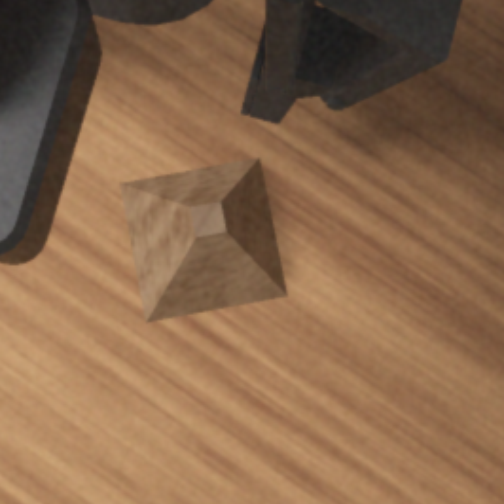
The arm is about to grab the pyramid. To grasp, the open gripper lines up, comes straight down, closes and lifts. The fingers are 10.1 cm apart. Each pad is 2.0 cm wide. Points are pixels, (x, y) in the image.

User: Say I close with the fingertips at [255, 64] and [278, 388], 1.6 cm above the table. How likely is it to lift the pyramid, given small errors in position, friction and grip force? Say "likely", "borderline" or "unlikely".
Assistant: borderline
